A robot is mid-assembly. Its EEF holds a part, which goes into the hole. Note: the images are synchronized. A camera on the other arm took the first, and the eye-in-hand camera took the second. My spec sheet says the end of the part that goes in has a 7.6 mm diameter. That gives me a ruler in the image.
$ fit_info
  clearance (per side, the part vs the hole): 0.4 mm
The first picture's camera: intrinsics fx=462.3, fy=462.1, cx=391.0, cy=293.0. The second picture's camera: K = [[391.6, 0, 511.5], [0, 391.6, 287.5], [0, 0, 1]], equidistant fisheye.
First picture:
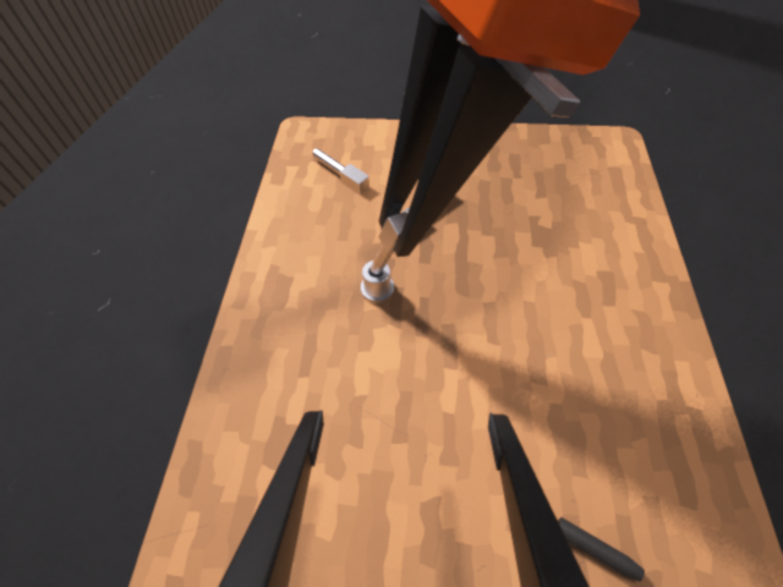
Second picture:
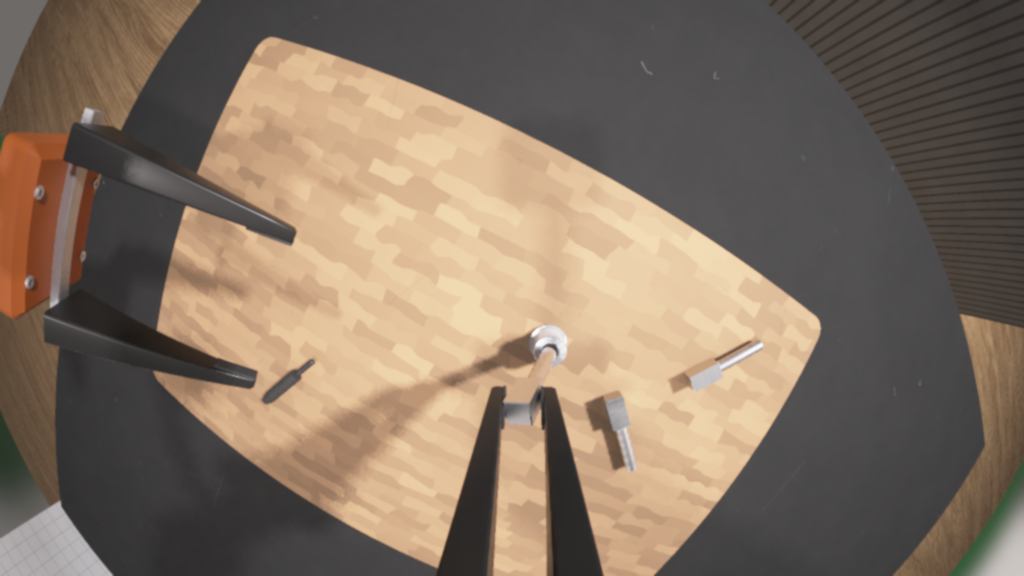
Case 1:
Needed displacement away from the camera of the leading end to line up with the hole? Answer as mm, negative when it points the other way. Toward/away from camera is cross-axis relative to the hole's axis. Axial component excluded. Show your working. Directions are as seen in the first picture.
The first picture: leading end at (376, 268), hole at (376, 271)
The second picture: leading end at (549, 353), hole at (550, 351)
Let g be the gap along the axis, d the offset away from the first picture's camera, and s the offset to the right in the first picture
s ≈ 0.2 mm
In the first picture it looks 1.3 mm out along the axis: 0.59 g + 0.81 d = 1.3
In the second picture it looks -0.7 mm across the axis (right is positive): 0.85 d - 0.53 s = -0.7
Solving: g = 3.2 mm, d = -0.7 mm
So: 0.7
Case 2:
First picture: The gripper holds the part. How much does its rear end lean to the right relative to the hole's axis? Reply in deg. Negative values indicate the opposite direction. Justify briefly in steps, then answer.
Leading end at (376, 268)
50 mm back along its center line: (400, 226)
If it were straight, that would be at (371, 210)
The difference has a component of 26.9 px to the right
At about 1.99 px/mm, that's 26.9 / 1.99 = 13.5 mm
Its rear end leans asin(13.5 / 50) = 16° that way, so its leading end points to the left
So: 16
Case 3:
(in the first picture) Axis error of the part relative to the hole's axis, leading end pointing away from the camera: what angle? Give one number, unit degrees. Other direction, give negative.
12
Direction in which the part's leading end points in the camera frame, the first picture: [-0.27, 0.37, 0.89]
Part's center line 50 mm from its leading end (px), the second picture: (520, 408)
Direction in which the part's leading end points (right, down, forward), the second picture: [0.31, -0.29, 0.91]
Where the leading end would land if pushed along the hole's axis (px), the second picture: (548, 352)
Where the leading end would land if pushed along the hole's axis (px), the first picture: (376, 271)
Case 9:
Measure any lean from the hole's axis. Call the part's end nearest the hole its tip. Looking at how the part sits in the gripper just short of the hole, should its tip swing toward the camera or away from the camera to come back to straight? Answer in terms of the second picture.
Its tip should swing 8° away from the camera.
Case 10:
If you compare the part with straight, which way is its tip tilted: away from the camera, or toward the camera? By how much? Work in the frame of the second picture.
Toward the camera, 8 degrees
